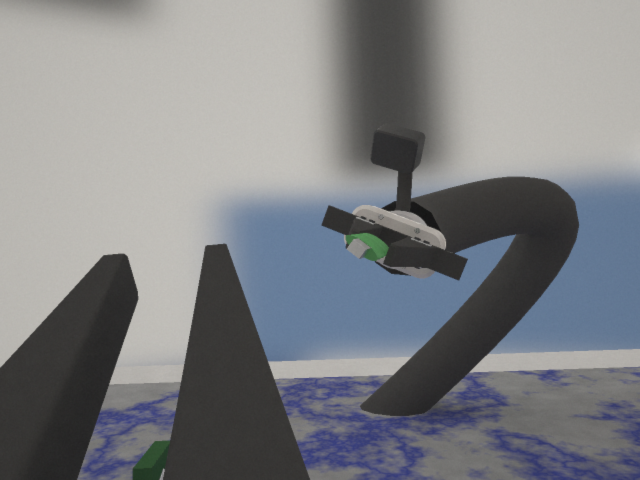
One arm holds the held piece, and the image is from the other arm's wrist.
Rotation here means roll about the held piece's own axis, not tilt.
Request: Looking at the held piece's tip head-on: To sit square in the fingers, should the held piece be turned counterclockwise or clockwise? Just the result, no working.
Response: Counterclockwise
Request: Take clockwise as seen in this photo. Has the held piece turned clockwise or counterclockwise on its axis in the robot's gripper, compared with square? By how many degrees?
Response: Clockwise, 15°
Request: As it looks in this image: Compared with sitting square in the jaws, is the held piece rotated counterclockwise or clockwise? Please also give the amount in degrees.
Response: Clockwise, 15°
